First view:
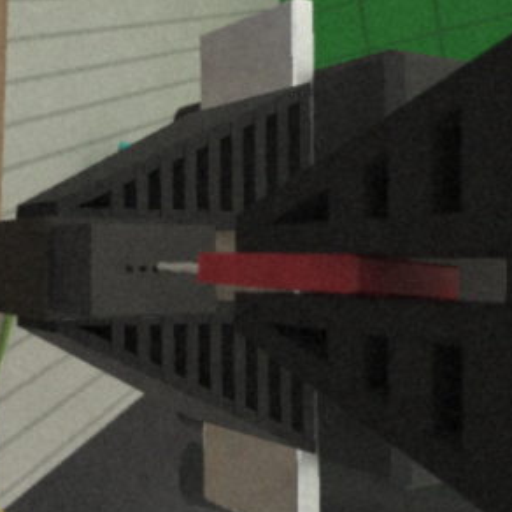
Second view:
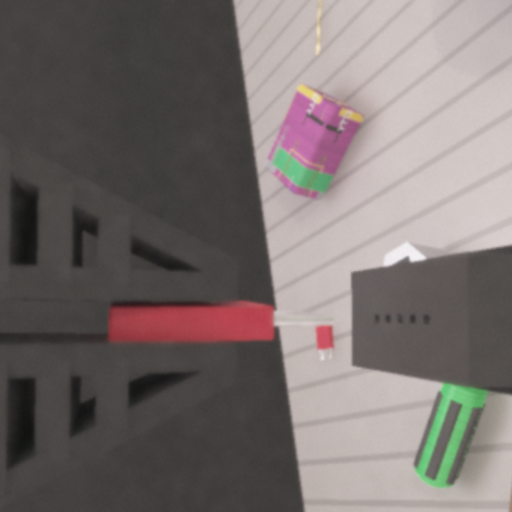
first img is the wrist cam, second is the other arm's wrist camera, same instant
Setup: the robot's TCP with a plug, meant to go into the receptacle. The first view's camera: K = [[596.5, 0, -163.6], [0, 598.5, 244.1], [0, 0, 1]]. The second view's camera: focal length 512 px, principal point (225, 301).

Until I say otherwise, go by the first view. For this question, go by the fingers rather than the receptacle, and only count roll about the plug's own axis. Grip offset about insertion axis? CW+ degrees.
+3°

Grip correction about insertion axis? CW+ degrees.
-3°

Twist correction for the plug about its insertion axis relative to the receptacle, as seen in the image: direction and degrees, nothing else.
counterclockwise 4°

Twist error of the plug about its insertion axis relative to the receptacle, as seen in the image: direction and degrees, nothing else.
clockwise 4°

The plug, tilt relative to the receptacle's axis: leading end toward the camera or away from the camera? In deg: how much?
away, 2 deg

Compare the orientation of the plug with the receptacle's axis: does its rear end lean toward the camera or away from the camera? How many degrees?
toward, 2 deg

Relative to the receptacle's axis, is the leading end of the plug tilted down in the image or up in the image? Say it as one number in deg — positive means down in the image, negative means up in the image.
-1

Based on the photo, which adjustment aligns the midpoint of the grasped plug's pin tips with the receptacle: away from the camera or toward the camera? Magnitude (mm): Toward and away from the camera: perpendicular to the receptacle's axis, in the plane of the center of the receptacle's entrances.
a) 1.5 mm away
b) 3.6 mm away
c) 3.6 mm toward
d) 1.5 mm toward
b
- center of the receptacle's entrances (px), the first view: (156, 269)
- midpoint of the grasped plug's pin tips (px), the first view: (191, 269)
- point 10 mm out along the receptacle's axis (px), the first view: (216, 270)
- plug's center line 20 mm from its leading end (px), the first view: (354, 276)
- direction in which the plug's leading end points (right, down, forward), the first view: [-0.26, 0.00, 0.97]
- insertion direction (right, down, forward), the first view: [-0.30, 0.02, 0.95]
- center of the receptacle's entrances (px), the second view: (399, 319)
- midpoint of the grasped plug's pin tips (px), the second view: (314, 317)
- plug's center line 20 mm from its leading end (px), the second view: (151, 319)
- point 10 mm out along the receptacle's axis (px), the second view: (323, 318)
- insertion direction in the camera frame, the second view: [0.97, 0.01, 0.25]
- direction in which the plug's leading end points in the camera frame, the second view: [0.98, -0.01, 0.21]
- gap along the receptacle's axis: 9.4 mm
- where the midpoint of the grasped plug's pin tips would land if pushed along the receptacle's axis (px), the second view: (382, 317)
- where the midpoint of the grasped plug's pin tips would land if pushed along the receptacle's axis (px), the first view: (137, 267)
